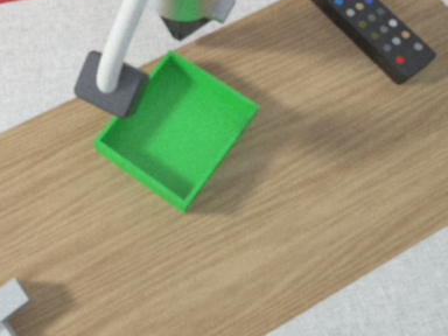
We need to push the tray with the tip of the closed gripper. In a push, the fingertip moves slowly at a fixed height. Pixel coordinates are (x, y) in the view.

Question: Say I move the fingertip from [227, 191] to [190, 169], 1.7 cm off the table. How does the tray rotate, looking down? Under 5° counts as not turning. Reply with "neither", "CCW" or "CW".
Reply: CW
